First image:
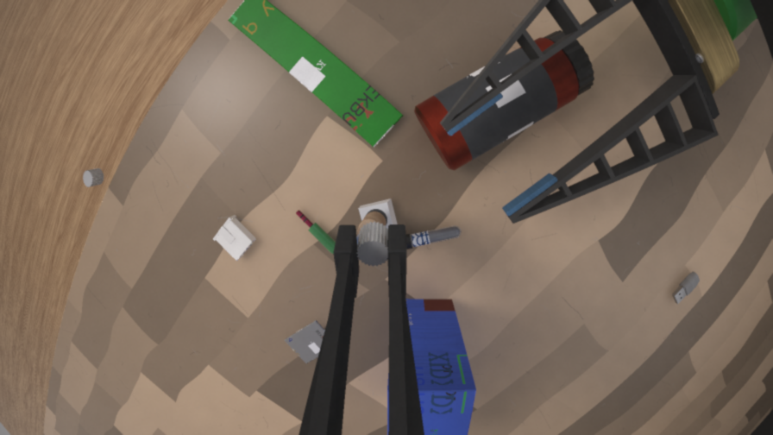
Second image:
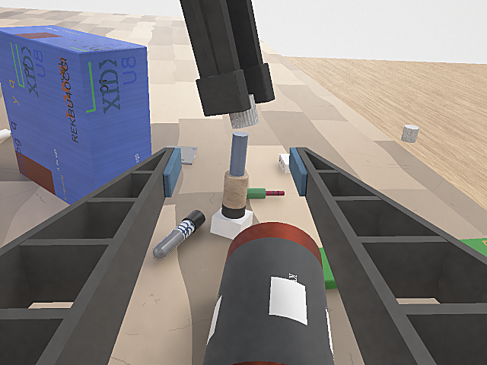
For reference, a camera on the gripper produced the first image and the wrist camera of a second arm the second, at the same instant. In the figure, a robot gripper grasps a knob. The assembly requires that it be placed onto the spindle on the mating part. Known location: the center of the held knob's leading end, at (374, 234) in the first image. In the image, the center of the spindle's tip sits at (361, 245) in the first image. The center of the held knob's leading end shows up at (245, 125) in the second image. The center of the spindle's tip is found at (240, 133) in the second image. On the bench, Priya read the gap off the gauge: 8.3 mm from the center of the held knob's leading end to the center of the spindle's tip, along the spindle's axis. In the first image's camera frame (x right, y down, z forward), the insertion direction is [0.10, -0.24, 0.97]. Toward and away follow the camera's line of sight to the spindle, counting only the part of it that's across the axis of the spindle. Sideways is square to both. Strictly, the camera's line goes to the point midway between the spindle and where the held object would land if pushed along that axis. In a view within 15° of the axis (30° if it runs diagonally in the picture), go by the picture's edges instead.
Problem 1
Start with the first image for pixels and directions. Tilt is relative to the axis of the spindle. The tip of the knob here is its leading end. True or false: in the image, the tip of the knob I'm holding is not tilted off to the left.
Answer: False
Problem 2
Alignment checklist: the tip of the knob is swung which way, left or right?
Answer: left
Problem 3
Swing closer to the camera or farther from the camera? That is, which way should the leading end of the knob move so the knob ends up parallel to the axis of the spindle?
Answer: farther
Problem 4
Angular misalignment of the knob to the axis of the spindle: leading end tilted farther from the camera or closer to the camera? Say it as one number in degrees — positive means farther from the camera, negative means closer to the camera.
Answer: -14
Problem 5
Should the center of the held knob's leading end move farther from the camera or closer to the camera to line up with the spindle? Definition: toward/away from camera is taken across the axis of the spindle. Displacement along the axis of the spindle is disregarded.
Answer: farther
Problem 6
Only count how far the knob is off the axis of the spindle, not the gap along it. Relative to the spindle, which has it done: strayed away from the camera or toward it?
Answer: toward
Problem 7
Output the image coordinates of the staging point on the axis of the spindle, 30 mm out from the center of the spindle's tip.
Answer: (349, 267)
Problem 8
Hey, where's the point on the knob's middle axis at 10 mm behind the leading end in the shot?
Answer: (373, 247)
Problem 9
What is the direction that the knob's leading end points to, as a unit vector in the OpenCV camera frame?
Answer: [0.00, -0.53, 0.85]
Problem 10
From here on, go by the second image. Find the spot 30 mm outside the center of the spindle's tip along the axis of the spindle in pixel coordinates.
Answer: (245, 78)
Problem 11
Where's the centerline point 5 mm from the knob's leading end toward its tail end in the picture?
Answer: (243, 115)
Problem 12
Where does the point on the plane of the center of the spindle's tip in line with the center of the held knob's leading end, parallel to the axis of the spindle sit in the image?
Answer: (244, 140)
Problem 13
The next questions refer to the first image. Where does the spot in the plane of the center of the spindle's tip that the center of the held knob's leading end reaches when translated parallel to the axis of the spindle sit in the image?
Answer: (376, 229)
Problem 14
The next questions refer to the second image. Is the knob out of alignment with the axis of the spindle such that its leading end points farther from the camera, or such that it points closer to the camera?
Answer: closer
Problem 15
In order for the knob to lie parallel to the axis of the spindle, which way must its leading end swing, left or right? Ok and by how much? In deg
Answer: 18 degrees left
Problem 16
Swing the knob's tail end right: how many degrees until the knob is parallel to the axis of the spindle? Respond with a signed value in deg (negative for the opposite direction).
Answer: 18
